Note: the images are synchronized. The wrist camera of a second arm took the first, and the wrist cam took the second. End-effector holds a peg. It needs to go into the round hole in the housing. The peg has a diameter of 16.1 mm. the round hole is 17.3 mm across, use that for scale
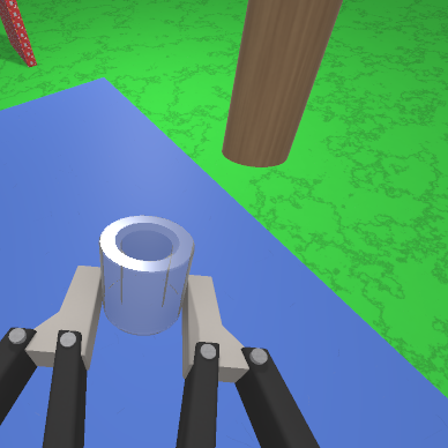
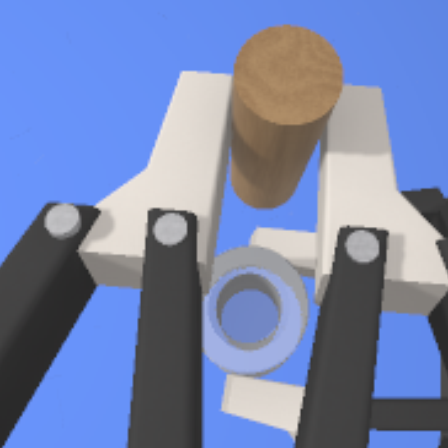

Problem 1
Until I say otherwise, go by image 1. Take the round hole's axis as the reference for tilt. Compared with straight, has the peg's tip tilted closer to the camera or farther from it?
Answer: Farther from the camera.

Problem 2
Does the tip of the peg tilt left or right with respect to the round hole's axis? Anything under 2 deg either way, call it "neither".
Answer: right
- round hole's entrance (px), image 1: (147, 240)
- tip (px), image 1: (254, 152)
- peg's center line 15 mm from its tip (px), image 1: (272, 82)
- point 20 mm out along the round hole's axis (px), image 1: (151, 181)
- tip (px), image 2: (264, 175)
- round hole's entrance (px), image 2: (248, 306)
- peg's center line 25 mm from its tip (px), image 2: (272, 143)
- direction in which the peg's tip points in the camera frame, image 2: [-0.08, 0.40, 0.91]
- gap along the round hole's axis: 29.6 mm
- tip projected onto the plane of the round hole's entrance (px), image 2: (263, 211)
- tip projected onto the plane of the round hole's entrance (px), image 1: (224, 246)

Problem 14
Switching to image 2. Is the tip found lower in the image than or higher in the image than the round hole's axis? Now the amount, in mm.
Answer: higher, 25.1 mm

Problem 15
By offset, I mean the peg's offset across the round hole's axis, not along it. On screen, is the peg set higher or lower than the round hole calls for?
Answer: higher

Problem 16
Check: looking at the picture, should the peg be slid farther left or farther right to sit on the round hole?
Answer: Farther left
